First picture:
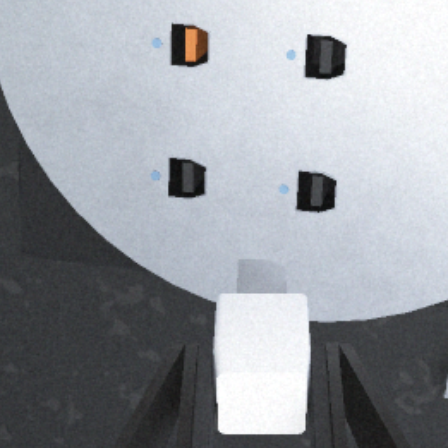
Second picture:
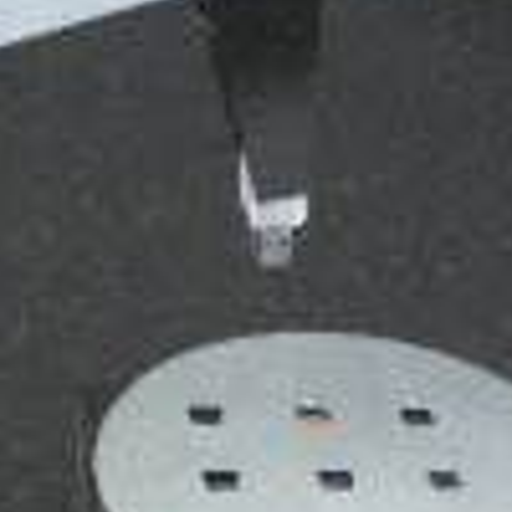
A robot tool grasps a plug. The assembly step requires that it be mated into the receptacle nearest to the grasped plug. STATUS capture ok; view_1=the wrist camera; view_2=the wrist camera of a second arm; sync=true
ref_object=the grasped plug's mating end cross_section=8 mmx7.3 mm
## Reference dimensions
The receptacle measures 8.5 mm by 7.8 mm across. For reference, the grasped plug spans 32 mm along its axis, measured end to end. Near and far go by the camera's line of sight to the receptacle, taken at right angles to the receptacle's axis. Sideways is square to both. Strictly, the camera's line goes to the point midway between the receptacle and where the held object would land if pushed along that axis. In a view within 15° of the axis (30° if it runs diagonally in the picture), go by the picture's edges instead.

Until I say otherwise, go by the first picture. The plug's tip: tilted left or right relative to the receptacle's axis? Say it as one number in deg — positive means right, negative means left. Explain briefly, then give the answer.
Tip at (261, 281)
30 mm back along its center line: (261, 397)
If it were straight, that would be at (219, 372)
The difference has a component of 49.2 px right
At about 7.63 px/mm, that's 49.2 / 7.63 = 6.4 mm
Its rear end leans asin(6.4 / 30) = 12° that way, so its tip points left
So: -12
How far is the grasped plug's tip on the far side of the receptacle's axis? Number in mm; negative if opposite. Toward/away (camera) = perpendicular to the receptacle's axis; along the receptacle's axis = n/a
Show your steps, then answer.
The first picture: tip at (261, 281), receptacle at (316, 192)
The second picture: tip at (270, 255), receptacle at (221, 480)
Let g be the gap along the axis, d the offset away from the first picture's camera, and s the offset to the right in the first picture
s ≈ -2.3 mm
In the first picture it looks 15.9 mm out along the axis: 0.35 g + 0.93 d + 0.01 s = 15.9
In the second picture it looks 48.6 mm out along the axis: 0.81 g + 0.08 d - 0.58 s = 48.6
Solving: g = 58.8 mm, d = -5.0 mm
So: -5.0
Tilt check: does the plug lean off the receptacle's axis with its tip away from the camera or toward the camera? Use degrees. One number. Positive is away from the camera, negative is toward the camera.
-2
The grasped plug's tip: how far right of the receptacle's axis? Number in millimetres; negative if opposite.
-2.3
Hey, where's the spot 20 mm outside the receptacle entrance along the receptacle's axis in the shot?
(301, 227)
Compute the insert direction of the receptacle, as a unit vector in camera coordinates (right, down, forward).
[0.19, -0.37, 0.91]
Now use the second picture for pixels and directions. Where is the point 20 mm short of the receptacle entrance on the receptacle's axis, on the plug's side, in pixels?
(228, 409)
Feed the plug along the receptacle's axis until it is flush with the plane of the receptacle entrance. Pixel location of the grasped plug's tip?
(245, 479)
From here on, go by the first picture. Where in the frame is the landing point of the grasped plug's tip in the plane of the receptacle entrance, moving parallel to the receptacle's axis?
(316, 165)
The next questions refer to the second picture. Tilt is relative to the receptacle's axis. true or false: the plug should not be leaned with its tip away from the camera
true
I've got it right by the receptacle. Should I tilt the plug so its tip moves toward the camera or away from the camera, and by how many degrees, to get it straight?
Tip toward the camera, 12°
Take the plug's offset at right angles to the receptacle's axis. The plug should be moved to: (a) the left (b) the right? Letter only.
a
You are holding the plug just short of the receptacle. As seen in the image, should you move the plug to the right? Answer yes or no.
No
